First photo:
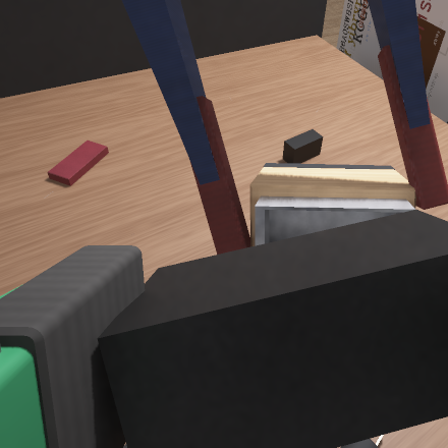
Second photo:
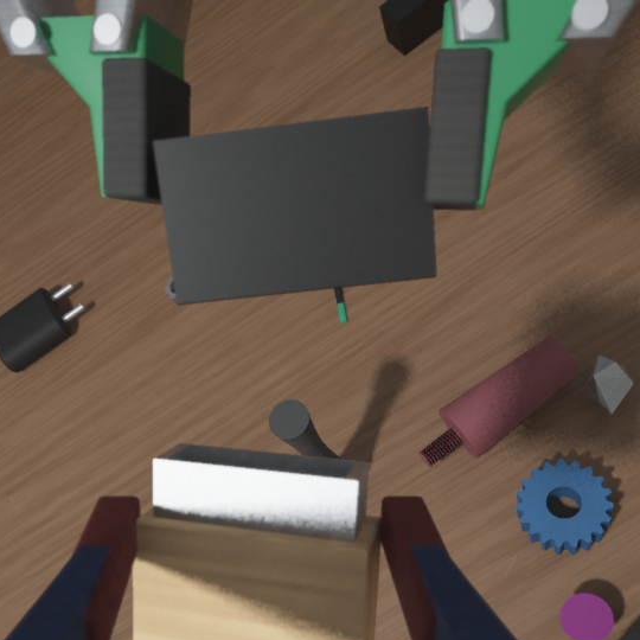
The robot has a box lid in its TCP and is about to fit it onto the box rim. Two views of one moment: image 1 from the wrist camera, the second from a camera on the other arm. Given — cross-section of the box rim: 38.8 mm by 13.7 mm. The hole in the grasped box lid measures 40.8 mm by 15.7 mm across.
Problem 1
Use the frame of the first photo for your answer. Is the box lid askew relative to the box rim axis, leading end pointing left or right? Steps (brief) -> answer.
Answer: Leading end at (302, 290)
20 mm back along its center line: (318, 342)
If it were straight, that would be at (298, 358)
The difference has a component of 20.7 px right
At about 8.14 px/mm, that's 20.7 / 8.14 = 2.5 mm
Its tail end leans asin(2.5 / 20) = 7° that way, so its leading end points left
Answer: left

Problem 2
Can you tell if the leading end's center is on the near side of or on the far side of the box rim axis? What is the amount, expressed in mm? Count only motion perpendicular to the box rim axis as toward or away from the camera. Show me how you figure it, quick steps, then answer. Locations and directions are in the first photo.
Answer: The first photo: leading end at (302, 290), box rim at (334, 235)
The second photo: leading end at (305, 284), box rim at (262, 460)
Let g be the gap along the axis, d the offset away from the first photo's camera, and s the offset to the right in the first photo
s ≈ -7.0 mm
In the first photo it looks 8.3 mm out along the axis: 0.3 g + 0.95 d + 0.1 s = 8.3
In the second photo it looks 31.5 mm out along the axis: 0.97 g + 0.26 d + 0.05 s = 31.5
Solving: g = 33.1 mm, d = -1.0 mm
Answer: 1.0 mm to the near side

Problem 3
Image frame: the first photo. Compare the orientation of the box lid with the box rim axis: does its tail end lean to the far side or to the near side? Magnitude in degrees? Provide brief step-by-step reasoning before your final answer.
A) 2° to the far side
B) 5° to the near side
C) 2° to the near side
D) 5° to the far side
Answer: If it were straight, the box lid would be seen about 24° from end-on
It's seen about 19° from end-on
Its tail end leans 24 - 19 = 5° to the near side, so its leading end points to the far side
Answer: B

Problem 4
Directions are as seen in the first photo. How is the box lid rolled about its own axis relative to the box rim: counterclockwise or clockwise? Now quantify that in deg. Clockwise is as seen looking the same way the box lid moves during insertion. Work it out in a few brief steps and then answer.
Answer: Across its leading end, its midline runs from (172, 321) to (424, 260)
Matched to the box rim, that would run from (168, 293) to (426, 286)
So it's rolled about 12° counterclockwise
Answer: 12° counterclockwise

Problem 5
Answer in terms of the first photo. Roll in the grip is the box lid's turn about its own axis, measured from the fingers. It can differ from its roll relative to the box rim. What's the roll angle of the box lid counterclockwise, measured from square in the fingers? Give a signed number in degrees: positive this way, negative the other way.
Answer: 12
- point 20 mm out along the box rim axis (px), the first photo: (339, 265)
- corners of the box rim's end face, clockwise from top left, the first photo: (254, 206), (415, 209), (412, 263), (255, 260)
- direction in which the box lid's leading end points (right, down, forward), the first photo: [-0.12, -0.10, 0.99]
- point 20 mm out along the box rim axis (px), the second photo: (265, 355)
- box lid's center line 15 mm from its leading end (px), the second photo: (296, 197)
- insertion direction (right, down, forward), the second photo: [-0.03, 0.98, 0.22]
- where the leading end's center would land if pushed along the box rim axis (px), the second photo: (297, 465)
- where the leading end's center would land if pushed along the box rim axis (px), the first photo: (305, 232)

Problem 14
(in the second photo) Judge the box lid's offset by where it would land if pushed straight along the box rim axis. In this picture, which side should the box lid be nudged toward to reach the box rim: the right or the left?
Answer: It should be nudged toward the left.

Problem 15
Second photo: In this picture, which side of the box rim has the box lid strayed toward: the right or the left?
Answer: It has strayed toward the right.

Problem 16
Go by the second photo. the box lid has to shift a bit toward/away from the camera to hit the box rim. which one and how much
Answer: away, 2.2 mm

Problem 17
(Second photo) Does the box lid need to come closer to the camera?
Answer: No.
